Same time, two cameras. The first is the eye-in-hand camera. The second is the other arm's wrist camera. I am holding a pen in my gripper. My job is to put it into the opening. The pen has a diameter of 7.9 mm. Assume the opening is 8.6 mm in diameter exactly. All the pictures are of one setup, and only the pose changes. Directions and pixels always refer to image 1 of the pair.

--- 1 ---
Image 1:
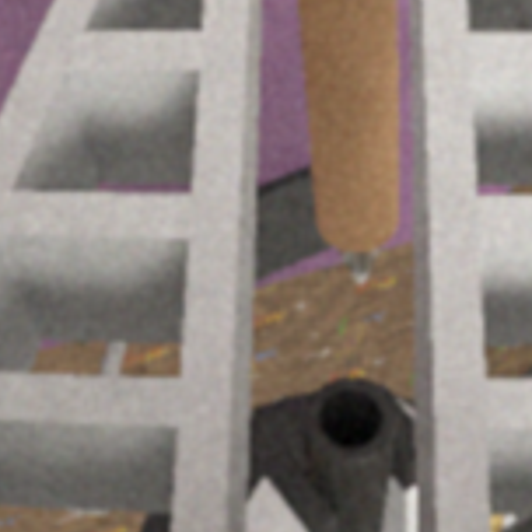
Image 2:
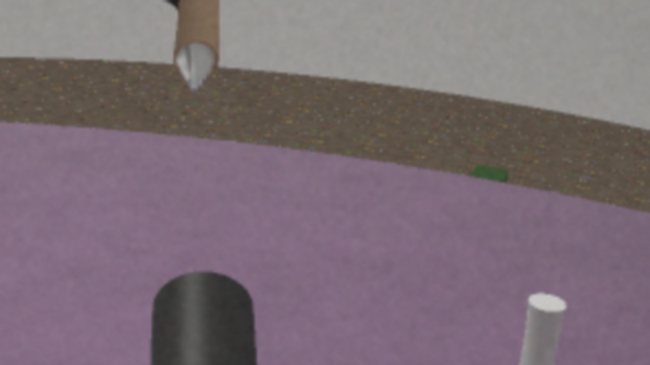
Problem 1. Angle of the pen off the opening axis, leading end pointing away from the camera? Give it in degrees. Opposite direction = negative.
-5
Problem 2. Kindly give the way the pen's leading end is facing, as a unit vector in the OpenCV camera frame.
[0.07, 0.64, 0.77]

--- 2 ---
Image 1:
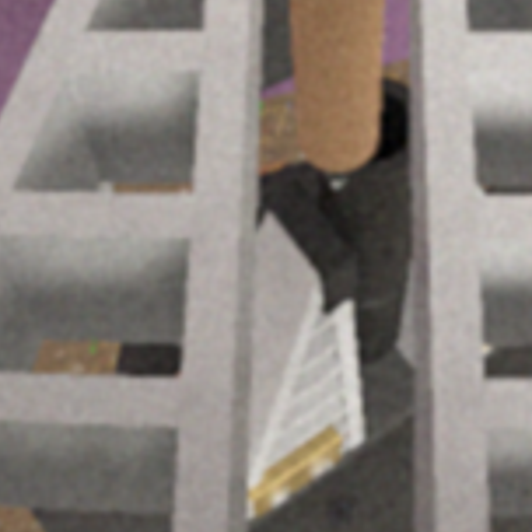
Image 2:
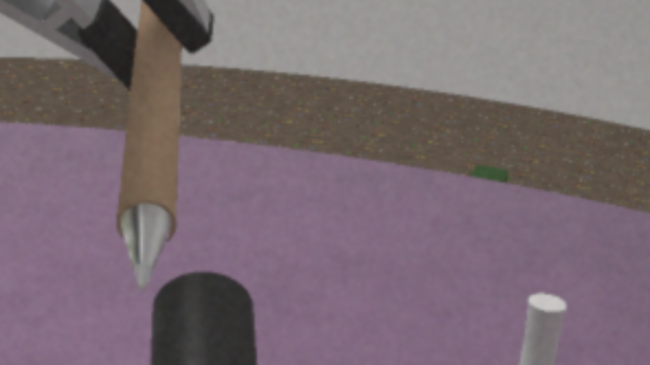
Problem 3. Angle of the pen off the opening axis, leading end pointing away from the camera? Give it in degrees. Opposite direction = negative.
-1
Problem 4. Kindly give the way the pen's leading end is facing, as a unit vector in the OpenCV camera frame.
[0.04, 0.51, 0.86]

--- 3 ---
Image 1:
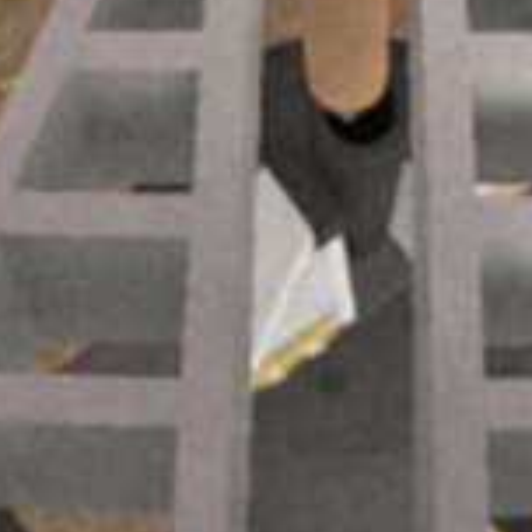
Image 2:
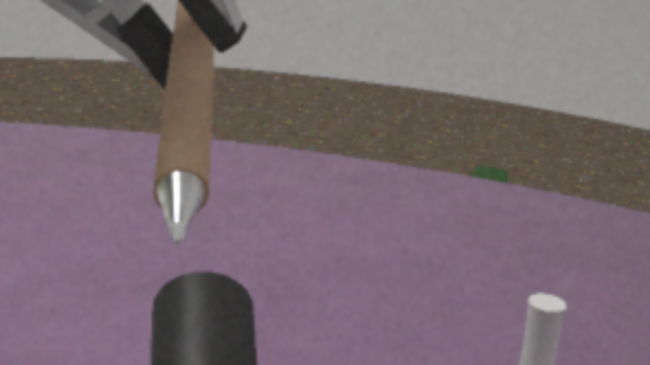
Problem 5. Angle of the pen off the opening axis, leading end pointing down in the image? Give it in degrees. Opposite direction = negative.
5
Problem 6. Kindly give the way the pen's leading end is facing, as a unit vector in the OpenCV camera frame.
[0.06, 0.40, 0.91]
